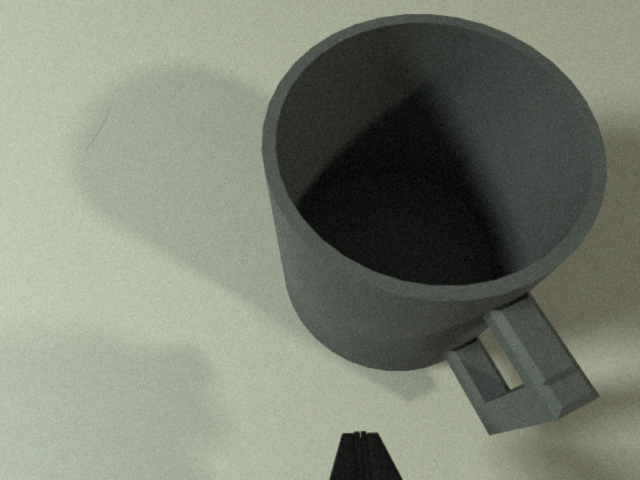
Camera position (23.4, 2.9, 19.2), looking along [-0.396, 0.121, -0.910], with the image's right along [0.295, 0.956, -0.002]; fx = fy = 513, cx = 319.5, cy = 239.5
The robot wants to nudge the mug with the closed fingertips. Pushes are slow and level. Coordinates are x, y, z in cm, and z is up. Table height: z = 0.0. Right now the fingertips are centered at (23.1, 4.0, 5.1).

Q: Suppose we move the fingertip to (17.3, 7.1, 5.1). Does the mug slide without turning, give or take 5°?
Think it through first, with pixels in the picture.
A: The push goes from (359, 447) to (392, 221).
In the picture, it goes mostly up.
The center of mass is at (411, 238). Projected to the push's height, it's at (419, 217).
The push's line passes left of the center of mass.
Pushing up, left of the center of mass, turns it clockwise.
Answer: No.
